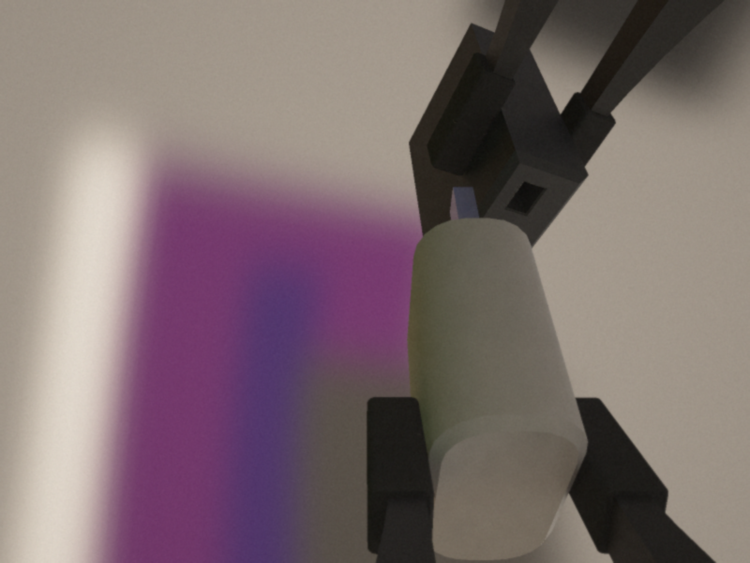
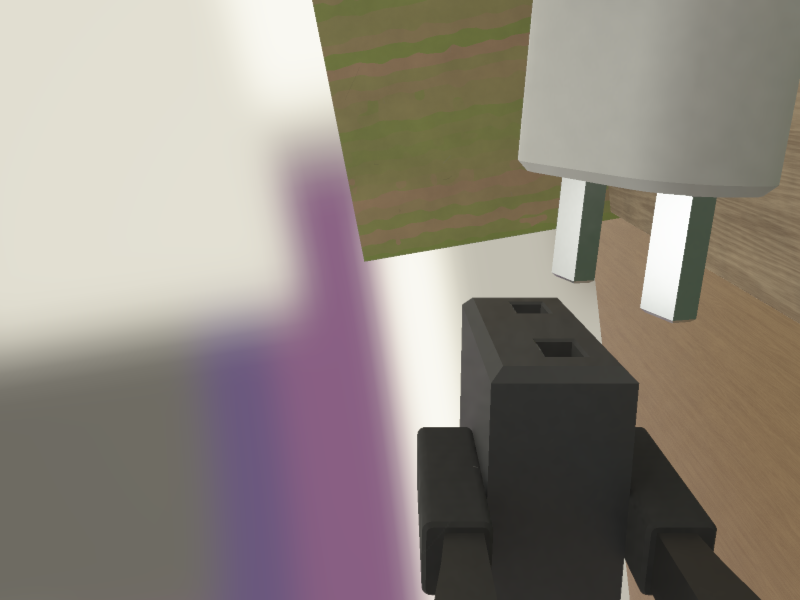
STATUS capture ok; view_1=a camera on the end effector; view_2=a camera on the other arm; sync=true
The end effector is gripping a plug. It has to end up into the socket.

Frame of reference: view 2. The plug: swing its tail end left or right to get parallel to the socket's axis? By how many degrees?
3° left

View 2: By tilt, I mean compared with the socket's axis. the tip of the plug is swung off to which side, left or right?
left

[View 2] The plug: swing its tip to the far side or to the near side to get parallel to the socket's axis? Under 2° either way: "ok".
ok

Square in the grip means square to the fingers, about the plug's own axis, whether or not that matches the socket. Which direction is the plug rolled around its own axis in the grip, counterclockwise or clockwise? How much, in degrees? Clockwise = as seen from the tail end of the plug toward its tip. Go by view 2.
0°

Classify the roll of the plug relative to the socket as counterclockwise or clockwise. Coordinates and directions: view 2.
Counterclockwise

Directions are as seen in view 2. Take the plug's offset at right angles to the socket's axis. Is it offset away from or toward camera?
Away
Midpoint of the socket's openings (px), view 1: (499, 235)
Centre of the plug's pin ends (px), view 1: (455, 240)
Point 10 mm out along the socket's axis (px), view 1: (507, 266)
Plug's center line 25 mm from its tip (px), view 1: (468, 324)
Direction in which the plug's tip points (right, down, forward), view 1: [-0.01, -0.68, 0.73]
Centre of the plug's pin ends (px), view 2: (615, 296)
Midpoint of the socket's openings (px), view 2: (543, 325)
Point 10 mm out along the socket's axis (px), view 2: (546, 259)
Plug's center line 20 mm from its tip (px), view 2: (633, 161)
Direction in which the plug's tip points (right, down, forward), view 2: [-0.05, 0.96, 0.26]
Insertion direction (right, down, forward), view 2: [0.00, 0.97, 0.23]
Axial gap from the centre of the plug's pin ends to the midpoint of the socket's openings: 4 mm
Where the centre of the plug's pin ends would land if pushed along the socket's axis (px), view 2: (613, 322)
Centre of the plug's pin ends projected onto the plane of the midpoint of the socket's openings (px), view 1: (452, 227)

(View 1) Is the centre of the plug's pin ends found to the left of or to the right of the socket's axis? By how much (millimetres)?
10 mm left

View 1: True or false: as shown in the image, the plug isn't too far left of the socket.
False
